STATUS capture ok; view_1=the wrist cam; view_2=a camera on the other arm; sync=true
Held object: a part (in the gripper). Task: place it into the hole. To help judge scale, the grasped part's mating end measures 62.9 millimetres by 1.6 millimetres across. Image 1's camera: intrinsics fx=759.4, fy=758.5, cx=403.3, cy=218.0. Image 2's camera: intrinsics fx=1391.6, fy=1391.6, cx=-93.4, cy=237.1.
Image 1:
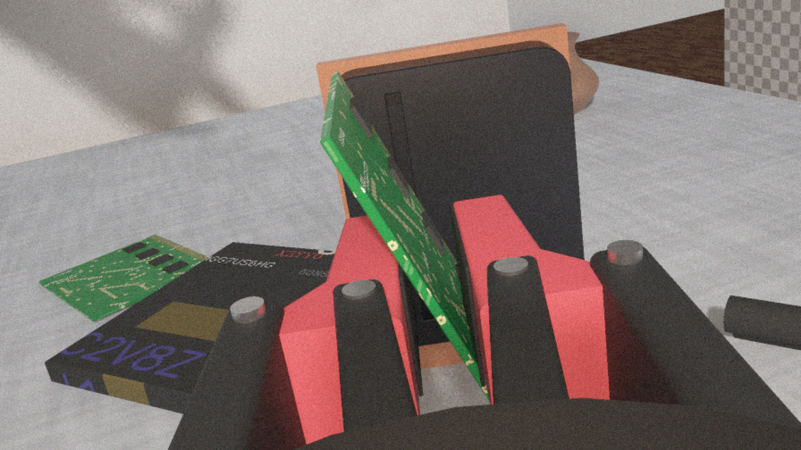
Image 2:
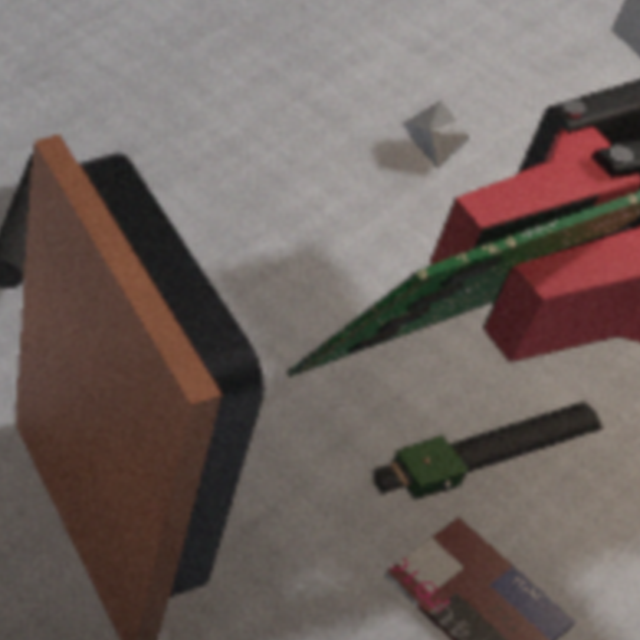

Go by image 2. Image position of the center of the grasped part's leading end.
(345, 330)

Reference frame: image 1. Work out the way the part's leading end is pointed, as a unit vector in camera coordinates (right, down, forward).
[-0.06, -0.34, 0.94]

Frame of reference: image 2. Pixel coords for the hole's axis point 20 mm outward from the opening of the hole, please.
(286, 397)

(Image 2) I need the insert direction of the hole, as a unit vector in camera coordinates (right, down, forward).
[-0.94, 0.26, -0.21]

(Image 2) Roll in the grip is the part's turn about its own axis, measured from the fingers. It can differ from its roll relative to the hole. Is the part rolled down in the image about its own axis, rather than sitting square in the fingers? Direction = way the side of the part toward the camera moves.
yes

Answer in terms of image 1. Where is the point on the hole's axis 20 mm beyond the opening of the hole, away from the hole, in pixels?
(415, 243)

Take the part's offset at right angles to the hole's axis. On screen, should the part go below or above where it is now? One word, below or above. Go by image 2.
below

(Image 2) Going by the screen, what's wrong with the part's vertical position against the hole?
It's high

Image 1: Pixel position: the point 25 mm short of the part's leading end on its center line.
(420, 236)

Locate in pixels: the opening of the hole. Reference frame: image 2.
(195, 426)

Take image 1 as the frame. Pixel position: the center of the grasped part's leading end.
(411, 195)

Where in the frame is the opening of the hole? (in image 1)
(411, 213)

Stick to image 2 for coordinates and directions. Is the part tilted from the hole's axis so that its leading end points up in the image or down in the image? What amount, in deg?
2° down

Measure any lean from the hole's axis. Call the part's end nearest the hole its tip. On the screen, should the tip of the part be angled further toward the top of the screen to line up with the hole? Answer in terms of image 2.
Yes

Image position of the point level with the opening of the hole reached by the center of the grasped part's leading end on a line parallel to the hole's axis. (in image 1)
(406, 156)

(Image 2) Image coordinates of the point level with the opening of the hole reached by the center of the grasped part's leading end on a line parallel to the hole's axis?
(204, 373)

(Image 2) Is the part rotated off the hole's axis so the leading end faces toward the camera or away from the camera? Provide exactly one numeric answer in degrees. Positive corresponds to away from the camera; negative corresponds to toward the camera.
0

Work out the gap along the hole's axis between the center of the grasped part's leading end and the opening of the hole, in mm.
30.0

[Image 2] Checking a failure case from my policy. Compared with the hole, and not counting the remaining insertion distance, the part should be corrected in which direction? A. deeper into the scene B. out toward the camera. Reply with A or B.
A

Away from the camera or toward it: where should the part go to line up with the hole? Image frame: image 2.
Away from it

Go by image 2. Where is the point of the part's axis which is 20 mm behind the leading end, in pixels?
(433, 298)

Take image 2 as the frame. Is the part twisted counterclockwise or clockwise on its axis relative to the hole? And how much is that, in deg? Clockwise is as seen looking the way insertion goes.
22° counterclockwise

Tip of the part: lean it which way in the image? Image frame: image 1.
Right

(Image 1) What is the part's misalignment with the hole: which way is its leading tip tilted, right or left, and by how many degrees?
Left, 2 degrees

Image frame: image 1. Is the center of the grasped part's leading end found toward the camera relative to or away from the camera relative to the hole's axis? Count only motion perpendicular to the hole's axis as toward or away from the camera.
toward

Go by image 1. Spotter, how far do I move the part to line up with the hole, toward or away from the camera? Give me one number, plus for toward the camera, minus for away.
-15.9 mm
